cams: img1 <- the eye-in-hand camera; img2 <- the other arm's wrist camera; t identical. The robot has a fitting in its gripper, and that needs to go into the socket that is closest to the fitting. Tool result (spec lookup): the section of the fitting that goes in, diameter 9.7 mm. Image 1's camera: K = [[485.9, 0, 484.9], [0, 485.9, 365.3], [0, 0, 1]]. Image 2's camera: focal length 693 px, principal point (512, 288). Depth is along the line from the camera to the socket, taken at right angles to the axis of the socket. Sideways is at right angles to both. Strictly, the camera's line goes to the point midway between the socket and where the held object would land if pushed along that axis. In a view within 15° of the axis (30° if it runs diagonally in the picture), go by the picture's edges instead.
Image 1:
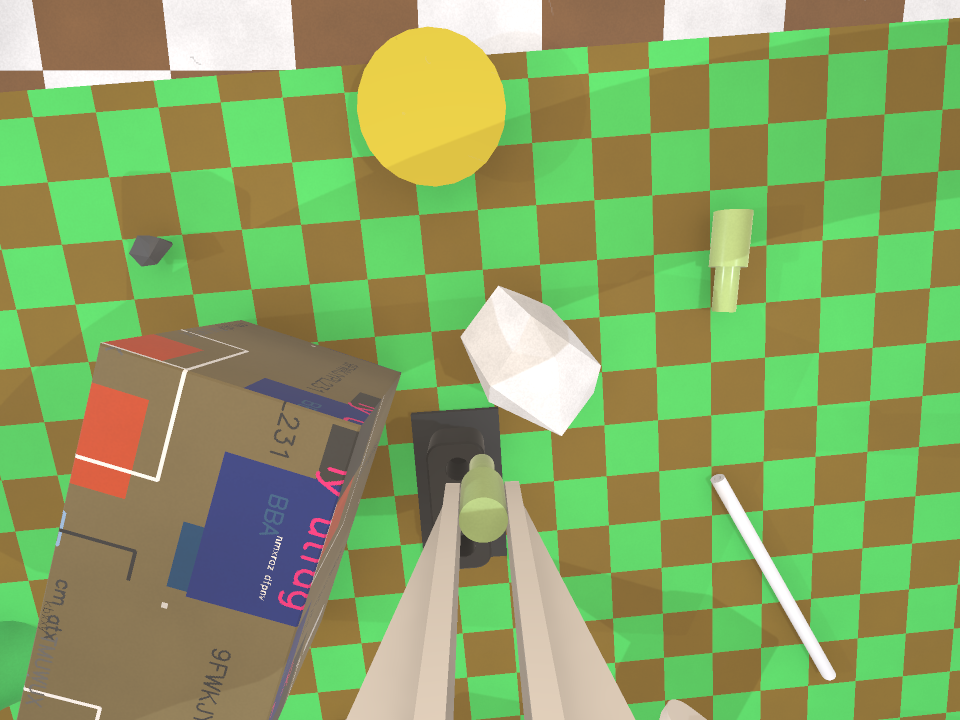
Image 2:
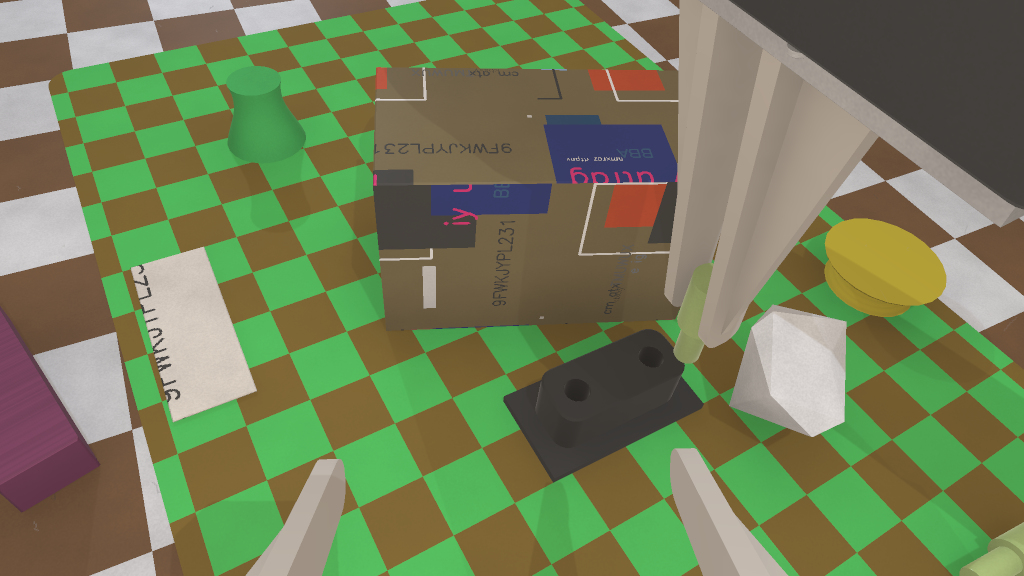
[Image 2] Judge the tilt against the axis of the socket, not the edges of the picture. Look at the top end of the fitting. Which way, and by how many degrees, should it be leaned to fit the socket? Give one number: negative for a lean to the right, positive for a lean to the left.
-1.9°
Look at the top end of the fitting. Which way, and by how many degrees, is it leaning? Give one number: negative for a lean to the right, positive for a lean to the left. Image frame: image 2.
+1.9°
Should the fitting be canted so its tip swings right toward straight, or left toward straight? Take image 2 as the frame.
Left
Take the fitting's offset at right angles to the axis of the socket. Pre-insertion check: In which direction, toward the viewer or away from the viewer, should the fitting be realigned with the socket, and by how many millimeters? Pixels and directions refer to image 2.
Away from the viewer, 1.1 mm
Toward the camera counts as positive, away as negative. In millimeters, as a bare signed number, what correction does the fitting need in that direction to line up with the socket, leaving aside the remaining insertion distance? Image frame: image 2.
-1.1
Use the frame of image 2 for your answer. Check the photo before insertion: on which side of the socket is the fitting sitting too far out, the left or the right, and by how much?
The right, 11.5 mm
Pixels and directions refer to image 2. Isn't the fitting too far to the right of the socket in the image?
Yes
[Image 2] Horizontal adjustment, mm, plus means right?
-11.5 mm
